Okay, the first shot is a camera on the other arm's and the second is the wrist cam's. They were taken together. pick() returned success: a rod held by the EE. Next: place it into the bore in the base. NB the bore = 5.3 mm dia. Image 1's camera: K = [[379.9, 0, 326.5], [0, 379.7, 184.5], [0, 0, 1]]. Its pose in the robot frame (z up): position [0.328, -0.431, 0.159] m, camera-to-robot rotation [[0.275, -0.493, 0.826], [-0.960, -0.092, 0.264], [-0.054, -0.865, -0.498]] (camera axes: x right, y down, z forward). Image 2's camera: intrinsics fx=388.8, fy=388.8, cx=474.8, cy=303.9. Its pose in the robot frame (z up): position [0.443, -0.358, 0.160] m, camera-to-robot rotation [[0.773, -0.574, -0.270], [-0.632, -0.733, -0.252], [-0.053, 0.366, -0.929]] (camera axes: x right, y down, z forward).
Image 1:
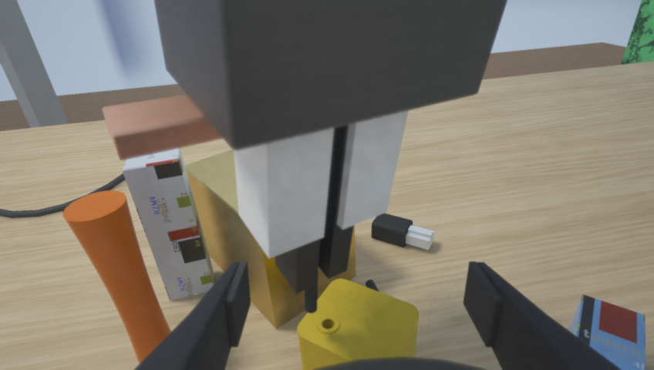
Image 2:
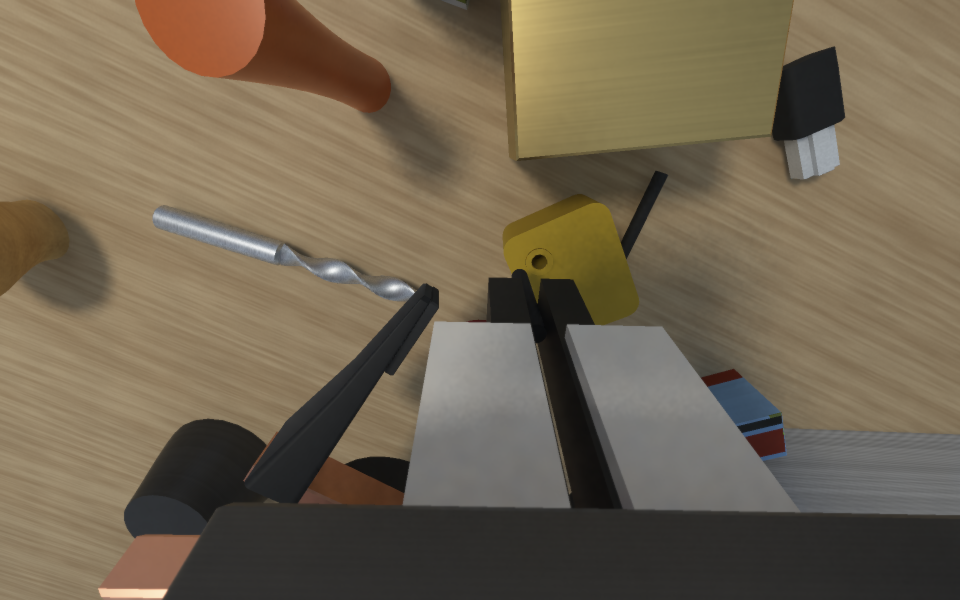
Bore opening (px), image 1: (328, 323)
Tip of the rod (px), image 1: (311, 308)
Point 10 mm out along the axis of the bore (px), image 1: (326, 306)
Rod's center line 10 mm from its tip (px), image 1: (311, 290)
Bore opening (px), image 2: (539, 262)
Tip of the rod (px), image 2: (519, 276)
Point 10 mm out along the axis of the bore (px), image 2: (542, 270)
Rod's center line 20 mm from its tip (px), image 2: (527, 303)
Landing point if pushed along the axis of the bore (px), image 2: (517, 263)
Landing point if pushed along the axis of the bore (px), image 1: (313, 333)
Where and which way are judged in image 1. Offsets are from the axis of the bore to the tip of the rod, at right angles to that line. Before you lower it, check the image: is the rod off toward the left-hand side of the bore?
Yes
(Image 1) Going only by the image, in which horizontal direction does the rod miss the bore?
Leftward
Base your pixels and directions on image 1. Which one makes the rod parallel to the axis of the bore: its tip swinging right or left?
Right
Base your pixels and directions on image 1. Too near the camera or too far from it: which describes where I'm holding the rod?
Too near the camera.
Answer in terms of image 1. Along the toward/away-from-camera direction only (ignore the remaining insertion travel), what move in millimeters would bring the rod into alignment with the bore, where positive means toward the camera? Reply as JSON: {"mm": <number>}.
{"mm": -4.2}
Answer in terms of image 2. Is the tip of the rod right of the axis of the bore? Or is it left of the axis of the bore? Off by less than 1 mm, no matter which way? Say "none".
Left
